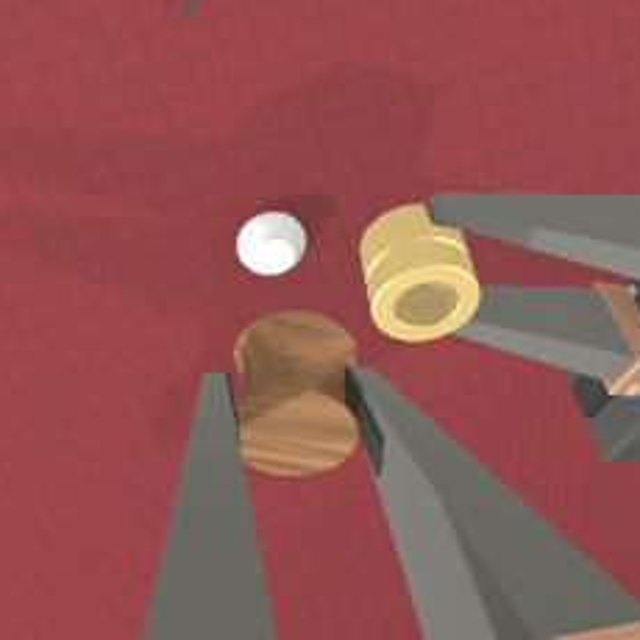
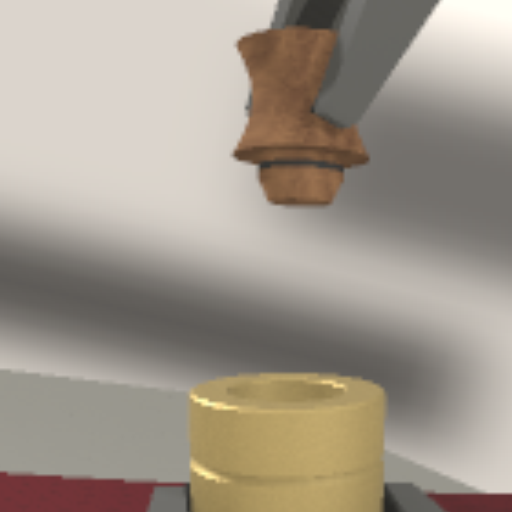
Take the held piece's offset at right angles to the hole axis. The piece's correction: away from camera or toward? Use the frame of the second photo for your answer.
Toward the camera.

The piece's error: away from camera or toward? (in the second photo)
Away from the camera.

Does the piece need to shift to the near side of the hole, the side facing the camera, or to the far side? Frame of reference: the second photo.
near

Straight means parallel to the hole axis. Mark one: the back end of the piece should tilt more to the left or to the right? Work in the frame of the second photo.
left

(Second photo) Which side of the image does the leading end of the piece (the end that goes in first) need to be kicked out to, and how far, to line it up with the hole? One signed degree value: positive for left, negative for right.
-3°

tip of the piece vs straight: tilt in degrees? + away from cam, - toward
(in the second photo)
-9°

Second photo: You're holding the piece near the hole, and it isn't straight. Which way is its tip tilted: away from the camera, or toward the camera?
toward

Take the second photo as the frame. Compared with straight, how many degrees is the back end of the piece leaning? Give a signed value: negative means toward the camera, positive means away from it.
+9°

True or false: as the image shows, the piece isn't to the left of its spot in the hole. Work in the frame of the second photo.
True
